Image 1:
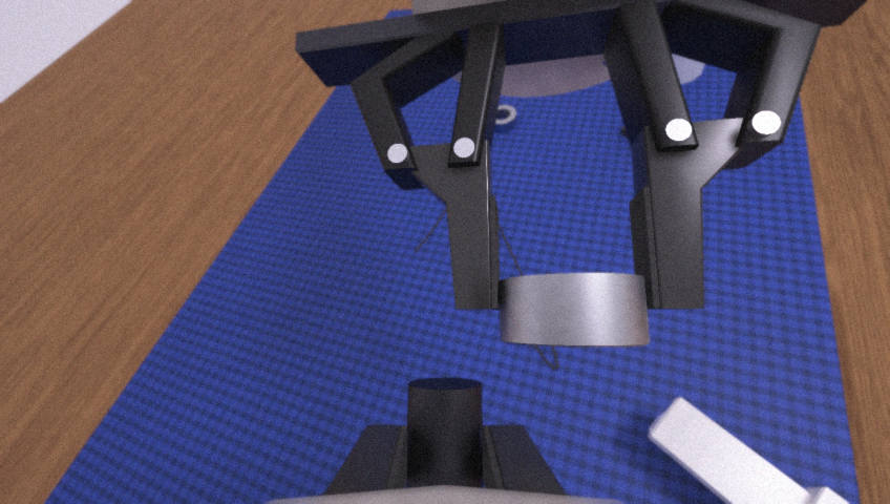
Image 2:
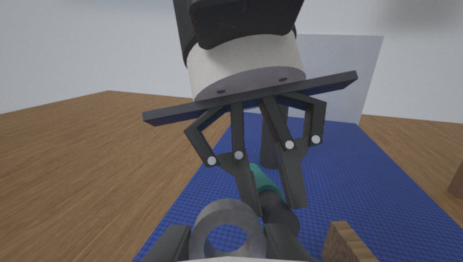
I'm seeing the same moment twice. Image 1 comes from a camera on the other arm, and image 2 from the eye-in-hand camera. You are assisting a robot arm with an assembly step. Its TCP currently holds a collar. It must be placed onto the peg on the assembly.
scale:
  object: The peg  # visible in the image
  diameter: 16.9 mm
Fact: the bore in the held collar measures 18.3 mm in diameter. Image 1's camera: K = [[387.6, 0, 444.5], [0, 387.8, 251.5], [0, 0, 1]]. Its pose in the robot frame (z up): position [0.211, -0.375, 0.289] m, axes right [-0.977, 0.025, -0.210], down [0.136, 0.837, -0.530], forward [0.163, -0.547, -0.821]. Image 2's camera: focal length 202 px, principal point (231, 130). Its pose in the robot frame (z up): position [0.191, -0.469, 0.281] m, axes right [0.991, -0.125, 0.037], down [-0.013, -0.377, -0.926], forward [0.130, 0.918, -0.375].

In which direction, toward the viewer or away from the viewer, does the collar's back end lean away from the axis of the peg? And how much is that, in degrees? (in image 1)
0°
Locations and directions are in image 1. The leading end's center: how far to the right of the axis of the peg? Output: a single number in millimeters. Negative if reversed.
27.6
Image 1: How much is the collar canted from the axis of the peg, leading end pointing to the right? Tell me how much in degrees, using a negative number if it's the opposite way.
0
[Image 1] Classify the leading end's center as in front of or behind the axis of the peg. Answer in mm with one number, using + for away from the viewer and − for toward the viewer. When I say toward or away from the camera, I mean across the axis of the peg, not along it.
-4.0
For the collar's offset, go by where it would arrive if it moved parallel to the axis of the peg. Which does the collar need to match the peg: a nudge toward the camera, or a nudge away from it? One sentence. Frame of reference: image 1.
It needs a nudge away from the camera.
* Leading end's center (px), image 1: (570, 341)
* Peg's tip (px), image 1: (445, 383)
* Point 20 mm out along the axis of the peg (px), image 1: (445, 295)
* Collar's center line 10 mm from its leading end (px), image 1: (568, 294)
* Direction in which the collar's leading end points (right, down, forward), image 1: [0.00, 0.99, -0.16]
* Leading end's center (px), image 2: (227, 231)
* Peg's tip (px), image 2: (283, 226)
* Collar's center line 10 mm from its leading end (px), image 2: (227, 243)
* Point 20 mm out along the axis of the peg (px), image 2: (297, 250)
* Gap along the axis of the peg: 9.7 mm
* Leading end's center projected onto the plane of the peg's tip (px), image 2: (227, 222)
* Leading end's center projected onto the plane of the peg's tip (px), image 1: (573, 389)
